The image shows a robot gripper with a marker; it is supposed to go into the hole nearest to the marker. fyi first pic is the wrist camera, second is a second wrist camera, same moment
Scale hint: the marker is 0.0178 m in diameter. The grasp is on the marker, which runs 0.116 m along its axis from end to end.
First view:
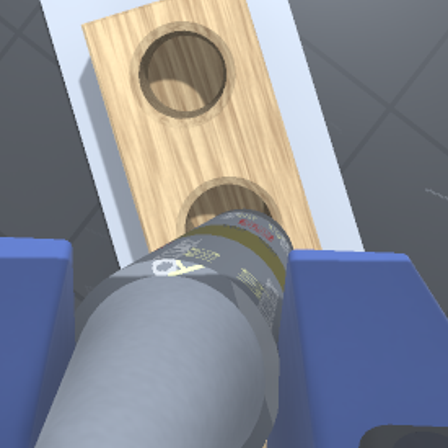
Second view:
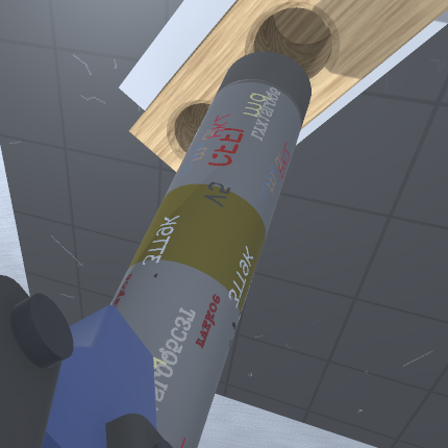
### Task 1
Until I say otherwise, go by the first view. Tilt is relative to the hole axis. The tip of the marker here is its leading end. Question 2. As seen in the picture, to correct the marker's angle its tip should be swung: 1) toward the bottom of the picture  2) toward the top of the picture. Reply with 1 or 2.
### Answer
2
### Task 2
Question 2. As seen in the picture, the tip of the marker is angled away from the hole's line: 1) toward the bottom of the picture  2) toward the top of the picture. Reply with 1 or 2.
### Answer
1
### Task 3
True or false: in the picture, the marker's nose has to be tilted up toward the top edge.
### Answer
True
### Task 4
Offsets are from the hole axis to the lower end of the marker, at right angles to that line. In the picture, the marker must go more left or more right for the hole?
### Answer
More left
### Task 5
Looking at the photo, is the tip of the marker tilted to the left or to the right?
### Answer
To the right.
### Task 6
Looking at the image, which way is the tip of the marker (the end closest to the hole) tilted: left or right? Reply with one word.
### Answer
right
